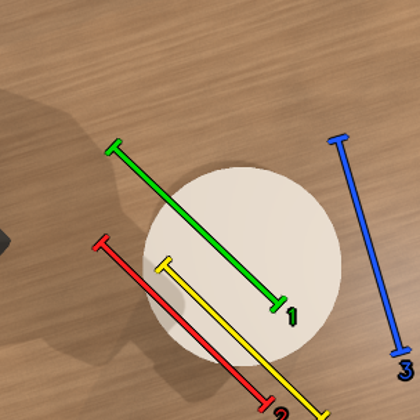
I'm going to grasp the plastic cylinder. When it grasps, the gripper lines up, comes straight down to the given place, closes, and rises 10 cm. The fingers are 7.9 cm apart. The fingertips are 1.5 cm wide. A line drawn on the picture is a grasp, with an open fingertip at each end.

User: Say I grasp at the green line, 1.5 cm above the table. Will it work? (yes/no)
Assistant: no
